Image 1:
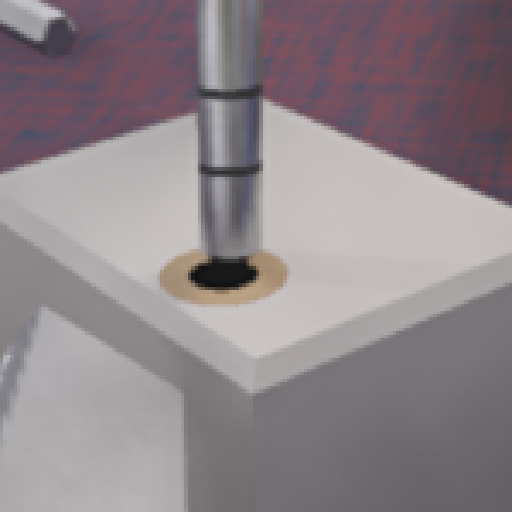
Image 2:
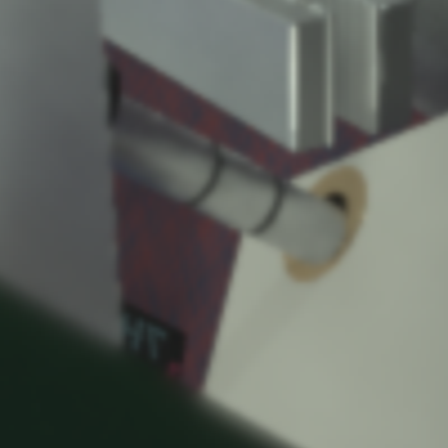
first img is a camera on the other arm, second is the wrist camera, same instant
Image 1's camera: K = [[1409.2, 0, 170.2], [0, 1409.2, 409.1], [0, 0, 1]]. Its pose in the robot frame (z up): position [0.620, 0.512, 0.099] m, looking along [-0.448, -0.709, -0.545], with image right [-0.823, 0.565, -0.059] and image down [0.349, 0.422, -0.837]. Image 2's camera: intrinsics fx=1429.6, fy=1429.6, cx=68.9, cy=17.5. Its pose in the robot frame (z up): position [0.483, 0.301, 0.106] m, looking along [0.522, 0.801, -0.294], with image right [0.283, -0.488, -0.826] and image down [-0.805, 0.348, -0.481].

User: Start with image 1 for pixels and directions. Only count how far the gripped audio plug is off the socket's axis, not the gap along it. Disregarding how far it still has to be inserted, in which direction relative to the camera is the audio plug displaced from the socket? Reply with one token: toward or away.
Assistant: away
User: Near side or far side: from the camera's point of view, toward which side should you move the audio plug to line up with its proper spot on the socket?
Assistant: Near side
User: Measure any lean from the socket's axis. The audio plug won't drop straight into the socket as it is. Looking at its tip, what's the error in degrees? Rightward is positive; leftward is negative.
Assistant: -1.7°
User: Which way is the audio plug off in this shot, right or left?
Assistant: It's off to the right.
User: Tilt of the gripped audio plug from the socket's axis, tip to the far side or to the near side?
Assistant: Near side
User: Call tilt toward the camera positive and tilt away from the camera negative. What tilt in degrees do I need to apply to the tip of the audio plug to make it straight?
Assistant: -7.6°
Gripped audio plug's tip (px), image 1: [230, 255]
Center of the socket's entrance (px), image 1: [223, 274]
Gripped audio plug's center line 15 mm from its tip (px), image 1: [229, 108]
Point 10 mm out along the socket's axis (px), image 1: [219, 181]
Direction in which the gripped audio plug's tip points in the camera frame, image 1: [0.03, 0.90, 0.43]
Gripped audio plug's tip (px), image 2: [329, 238]
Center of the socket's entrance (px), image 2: [324, 223]
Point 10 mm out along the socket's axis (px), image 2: [245, 178]
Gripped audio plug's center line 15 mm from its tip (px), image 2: [213, 180]
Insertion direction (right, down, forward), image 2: [0.83, 0.48, 0.29]
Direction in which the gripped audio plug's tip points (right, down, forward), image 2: [0.80, 0.43, 0.42]
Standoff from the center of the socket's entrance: 0.4 mm
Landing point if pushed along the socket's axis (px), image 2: [333, 240]
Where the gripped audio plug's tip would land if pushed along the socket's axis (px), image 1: [230, 259]
